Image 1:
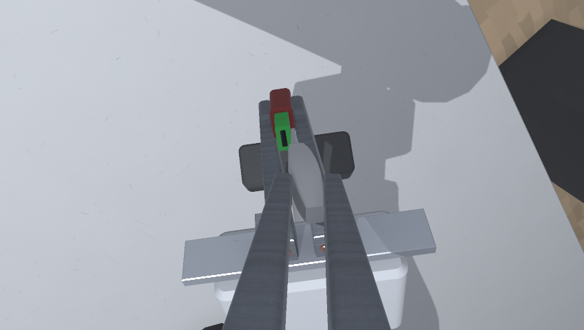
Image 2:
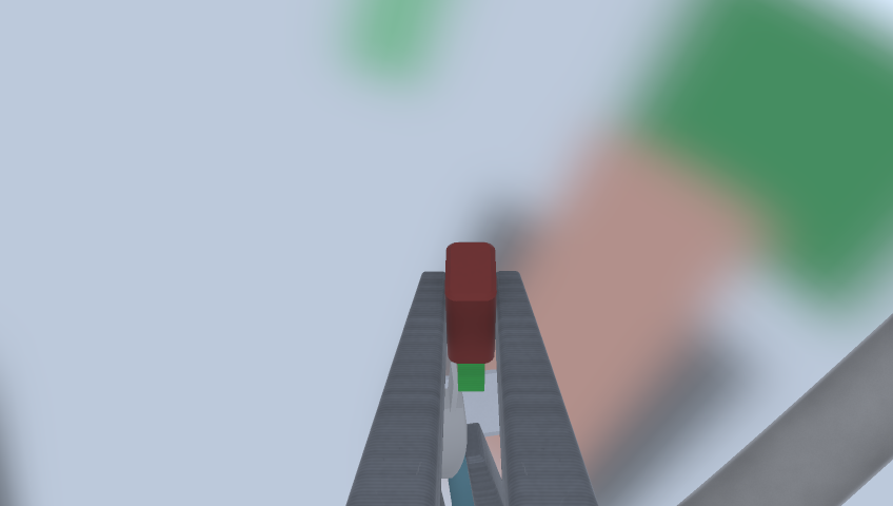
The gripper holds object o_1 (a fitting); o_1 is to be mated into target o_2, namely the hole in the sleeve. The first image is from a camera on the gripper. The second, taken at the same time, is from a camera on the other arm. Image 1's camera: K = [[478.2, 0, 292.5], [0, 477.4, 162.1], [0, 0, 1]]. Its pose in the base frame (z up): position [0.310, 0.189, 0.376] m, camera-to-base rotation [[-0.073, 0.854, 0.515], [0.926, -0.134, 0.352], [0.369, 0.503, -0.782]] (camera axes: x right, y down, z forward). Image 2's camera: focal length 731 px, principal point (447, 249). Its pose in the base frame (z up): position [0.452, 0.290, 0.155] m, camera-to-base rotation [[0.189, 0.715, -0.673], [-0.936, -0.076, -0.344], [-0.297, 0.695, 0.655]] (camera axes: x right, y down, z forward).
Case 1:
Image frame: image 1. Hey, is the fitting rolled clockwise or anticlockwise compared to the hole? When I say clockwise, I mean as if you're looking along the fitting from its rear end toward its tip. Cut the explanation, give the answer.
Clockwise

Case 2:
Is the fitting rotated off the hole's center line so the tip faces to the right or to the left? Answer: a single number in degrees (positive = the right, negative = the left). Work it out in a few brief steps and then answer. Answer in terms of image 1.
Tip at (292, 135)
30 mm back along its center line: (308, 193)
If it were straight, that would be at (298, 194)
The difference has a component of 10.6 px to the right
At about 4.12 px/mm, that's 10.6 / 4.12 = 2.6 mm
Its rear end leans asin(2.6 / 30) = 5° that way, so its tip points to the left
Answer: -5

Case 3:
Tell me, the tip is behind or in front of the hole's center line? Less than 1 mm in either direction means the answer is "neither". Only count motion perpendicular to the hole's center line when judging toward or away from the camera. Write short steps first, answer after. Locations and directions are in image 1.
Tip at (292, 135), hole at (283, 138)
Gap along the axis ≈ 8.4 mm
Pushed straight in, it lands at (291, 123)
Its miss has a component of 14.7 px toward the viewer
Scale that way ≈ 2.82 px/mm
Offset = 14.7 / 2.82 = 5.2 mm
Answer: In front
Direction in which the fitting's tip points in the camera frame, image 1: [-0.13, -0.51, 0.85]
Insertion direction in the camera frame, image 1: [-0.05, -0.52, 0.85]
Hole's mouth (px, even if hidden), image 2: (471, 370)
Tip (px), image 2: (454, 372)
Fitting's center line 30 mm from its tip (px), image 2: (445, 450)
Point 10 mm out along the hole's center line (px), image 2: (471, 400)
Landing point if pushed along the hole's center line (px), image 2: (453, 346)
